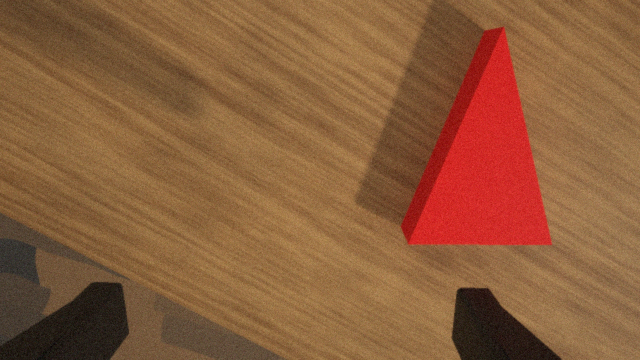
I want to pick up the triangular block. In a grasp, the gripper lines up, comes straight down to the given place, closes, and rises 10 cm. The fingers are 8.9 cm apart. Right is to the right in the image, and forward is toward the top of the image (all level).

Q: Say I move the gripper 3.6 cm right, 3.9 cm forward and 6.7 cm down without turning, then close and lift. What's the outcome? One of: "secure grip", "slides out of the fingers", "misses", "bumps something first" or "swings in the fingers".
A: bumps something first

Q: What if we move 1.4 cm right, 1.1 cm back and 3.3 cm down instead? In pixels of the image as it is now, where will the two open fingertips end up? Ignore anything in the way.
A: [213, 282] and [464, 285]

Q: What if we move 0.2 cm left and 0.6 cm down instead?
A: [129, 297] and [440, 301]
